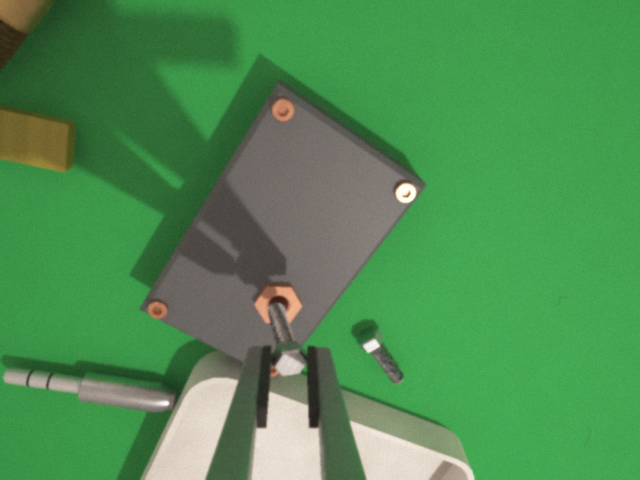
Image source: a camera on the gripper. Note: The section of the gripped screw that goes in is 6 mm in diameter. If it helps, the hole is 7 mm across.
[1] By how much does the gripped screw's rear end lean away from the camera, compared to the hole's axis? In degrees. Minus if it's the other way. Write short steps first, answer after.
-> Tip at [275, 309]
20 mm back along its center line: [287, 350]
If it were straight, that would be at [273, 344]
The difference has a component of 6.1 px away from the camera
At about 2.83 px/mm, that's 6.1 / 2.83 = 2.2 mm
Its rear end leans asin(2.2 / 20) = 6° that way, so its tip points toward the camera
Answer: 6

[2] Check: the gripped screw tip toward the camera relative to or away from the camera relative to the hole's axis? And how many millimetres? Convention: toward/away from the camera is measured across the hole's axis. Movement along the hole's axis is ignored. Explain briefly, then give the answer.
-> Tip at [275, 309], hole at [278, 305]
Gap along the axis ≈ 7.2 mm
Pushed straight in, it lands at [276, 298]
Its miss has a component of 6.5 px toward the camera
Scale that way ≈ 2.52 px/mm
Offset = 6.5 / 2.52 = 2.6 mm
Answer: Toward, 2.6 mm

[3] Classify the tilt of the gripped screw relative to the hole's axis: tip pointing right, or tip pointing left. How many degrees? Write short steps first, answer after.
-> Tip at [275, 309]
20 mm back along its center line: [287, 350]
If it were straight, that would be at [273, 344]
The difference has a component of 14.3 px right
At about 3.37 px/mm, that's 14.3 / 3.37 = 4.2 mm
Its rear end leans asin(4.2 / 20) = 12° that way, so its tip points left
Answer: Left, 12°
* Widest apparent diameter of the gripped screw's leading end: 17 px
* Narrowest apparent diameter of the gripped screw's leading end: 14 px
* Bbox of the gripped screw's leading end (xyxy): [267, 302, 284, 316]
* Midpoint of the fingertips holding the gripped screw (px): [289, 354]
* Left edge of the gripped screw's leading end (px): [267, 310]
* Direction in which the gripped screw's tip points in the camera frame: [-0.24, -0.49, 0.84]
